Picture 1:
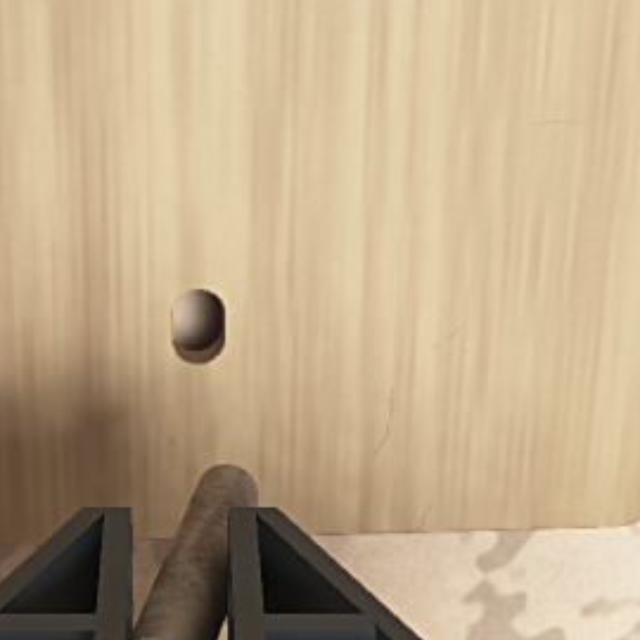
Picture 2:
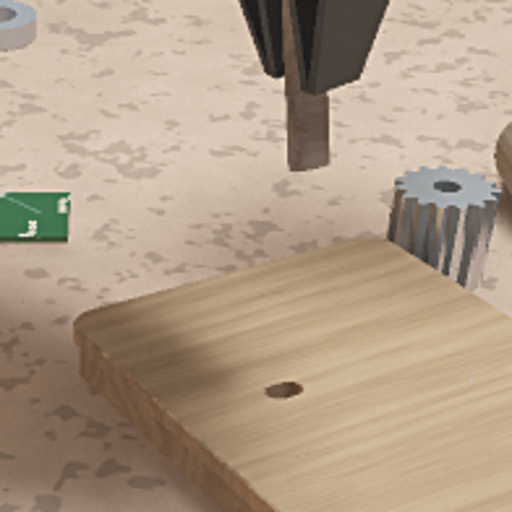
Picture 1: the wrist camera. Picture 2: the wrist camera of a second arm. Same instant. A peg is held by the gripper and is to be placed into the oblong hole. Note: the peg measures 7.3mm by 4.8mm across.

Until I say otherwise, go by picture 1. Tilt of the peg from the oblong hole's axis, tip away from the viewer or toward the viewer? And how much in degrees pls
3 degrees away
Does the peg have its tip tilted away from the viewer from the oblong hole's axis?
Yes
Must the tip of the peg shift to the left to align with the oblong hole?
No
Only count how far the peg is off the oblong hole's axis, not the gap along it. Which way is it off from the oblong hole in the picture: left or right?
Left
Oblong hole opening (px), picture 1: (199, 327)
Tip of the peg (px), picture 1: (227, 507)
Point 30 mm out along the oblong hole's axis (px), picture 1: (225, 451)
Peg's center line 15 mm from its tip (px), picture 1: (193, 593)
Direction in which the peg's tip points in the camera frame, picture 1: [0.18, -0.45, 0.87]
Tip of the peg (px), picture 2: (309, 166)
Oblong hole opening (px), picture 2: (284, 390)
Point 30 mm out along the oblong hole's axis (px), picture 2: (301, 238)
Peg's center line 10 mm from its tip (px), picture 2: (307, 103)
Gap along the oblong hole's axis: 42 mm
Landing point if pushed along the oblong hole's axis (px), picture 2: (283, 387)
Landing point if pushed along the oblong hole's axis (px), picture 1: (190, 322)
